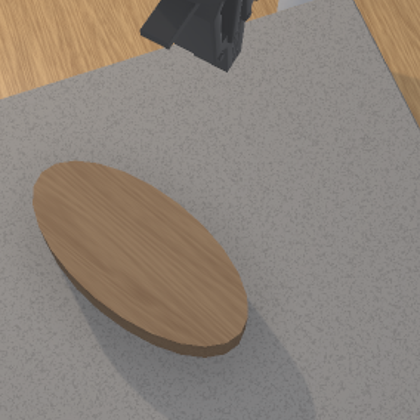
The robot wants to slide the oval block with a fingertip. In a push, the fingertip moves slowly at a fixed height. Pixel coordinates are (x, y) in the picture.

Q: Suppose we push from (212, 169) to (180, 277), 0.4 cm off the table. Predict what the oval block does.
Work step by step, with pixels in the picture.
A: In the picture, it goes mostly down.
The center of mass is at (138, 257). Projected to the push's height, it's at (139, 263).
The push's line passes right of the center of mass.
Pushing down, right of the center of mass, turns it clockwise.
Answer: It slides, and turns clockwise by about 30° (seen from above).
